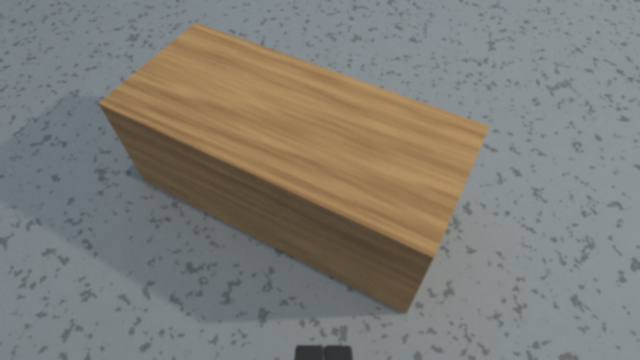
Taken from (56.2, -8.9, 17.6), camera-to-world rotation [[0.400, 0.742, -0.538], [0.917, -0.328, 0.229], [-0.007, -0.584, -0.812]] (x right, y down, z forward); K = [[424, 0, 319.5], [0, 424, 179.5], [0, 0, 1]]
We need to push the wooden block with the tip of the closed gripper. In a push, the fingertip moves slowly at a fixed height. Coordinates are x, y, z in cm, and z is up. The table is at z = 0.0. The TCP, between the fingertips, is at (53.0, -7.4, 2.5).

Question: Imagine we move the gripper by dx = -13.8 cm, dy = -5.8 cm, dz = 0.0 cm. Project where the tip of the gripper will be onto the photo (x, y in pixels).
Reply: (96, 131)

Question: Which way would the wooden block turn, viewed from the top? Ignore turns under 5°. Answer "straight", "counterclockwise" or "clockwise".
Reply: straight
